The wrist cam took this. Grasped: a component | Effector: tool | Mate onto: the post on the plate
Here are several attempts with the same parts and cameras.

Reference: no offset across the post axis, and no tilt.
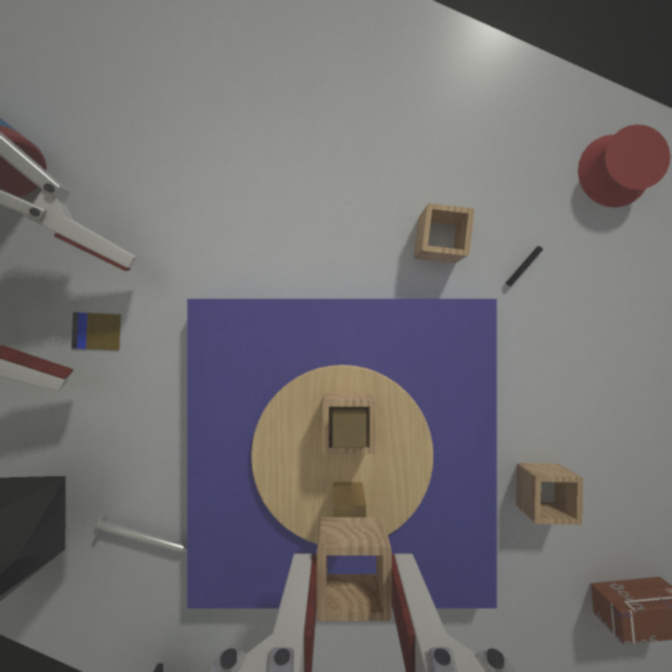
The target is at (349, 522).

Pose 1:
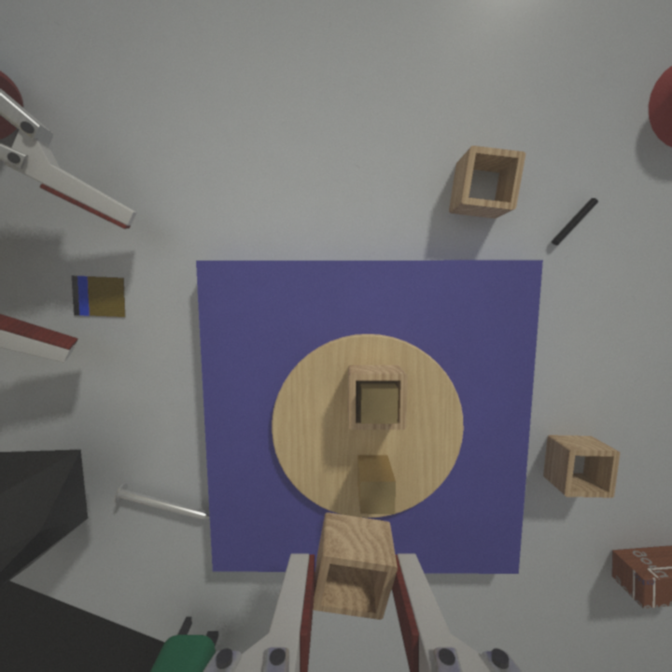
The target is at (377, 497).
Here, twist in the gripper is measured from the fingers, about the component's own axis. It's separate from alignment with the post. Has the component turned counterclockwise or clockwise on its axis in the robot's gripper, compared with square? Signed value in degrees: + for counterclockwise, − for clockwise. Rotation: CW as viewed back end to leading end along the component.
-9

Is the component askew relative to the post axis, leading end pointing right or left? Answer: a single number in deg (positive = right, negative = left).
+2

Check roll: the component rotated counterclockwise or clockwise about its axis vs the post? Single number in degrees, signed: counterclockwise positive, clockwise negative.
-9

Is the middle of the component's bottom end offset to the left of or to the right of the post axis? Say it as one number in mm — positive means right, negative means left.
-15.2

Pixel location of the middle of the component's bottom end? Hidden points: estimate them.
(352, 541)

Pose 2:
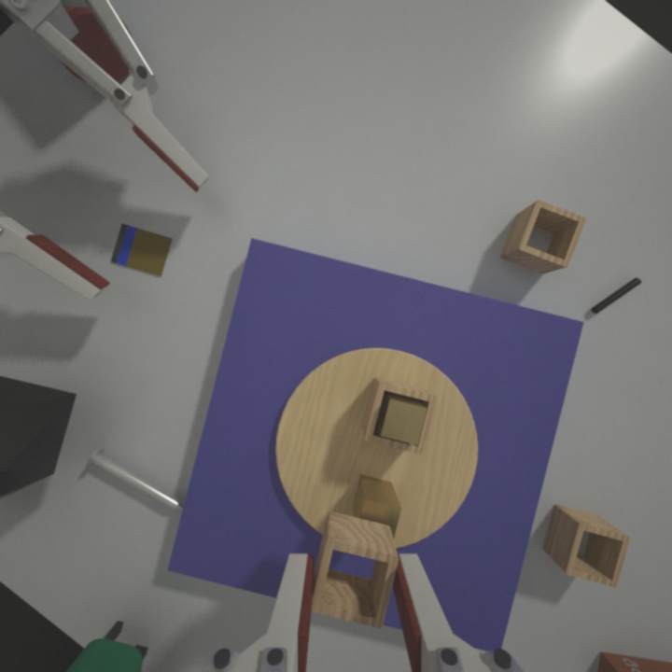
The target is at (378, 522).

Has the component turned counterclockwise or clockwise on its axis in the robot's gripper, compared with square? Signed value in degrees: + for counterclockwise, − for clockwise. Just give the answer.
-13

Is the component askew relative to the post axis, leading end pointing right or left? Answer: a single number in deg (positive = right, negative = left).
+1

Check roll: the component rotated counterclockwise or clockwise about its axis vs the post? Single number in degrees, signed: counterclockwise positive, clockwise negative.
+1

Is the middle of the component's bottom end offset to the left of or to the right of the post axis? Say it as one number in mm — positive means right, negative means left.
-14.2

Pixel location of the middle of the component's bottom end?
(352, 549)
